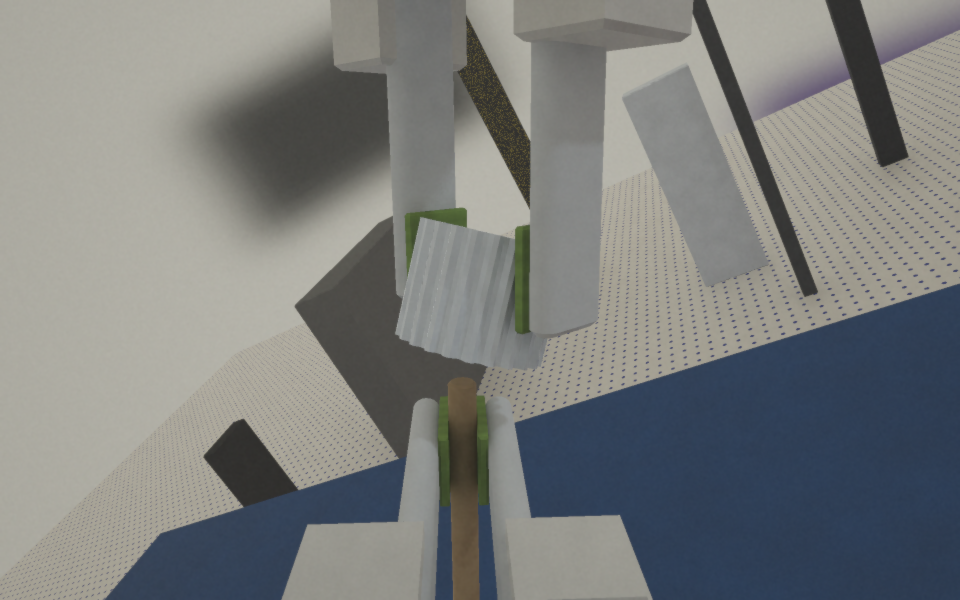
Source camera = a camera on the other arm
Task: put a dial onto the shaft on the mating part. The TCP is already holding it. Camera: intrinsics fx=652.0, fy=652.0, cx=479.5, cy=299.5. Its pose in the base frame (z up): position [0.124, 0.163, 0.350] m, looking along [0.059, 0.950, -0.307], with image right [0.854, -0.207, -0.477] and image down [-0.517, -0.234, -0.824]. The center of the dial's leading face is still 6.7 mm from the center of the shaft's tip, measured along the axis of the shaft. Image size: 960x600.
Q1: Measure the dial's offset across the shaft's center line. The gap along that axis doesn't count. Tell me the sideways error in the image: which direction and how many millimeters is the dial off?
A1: Right, 1.3 mm
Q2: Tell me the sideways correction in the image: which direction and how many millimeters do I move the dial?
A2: Left, 1.3 mm
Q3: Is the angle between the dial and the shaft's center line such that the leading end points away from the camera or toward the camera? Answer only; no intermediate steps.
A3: toward
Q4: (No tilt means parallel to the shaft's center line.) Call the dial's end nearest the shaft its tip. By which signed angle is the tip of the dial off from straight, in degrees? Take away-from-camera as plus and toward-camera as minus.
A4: -7°
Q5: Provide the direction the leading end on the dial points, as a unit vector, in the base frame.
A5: [-0.69, -0.08, -0.72]
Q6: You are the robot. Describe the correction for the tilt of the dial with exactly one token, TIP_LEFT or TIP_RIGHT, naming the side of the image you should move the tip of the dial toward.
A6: TIP_RIGHT
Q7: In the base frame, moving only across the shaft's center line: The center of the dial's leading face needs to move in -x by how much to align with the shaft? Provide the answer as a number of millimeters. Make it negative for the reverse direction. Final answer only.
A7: 1.0
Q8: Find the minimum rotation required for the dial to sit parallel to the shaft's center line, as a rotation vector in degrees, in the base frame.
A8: [4, -15, -2]
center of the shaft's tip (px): [461, 381]
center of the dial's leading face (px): [468, 347]
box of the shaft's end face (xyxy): [450, 377, 473, 385]
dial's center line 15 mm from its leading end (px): [487, 266]
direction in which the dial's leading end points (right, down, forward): [-0.22, 0.97, 0.11]
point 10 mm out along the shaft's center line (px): [460, 328]
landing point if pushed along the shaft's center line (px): [469, 382]
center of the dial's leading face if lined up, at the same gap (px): [461, 346]
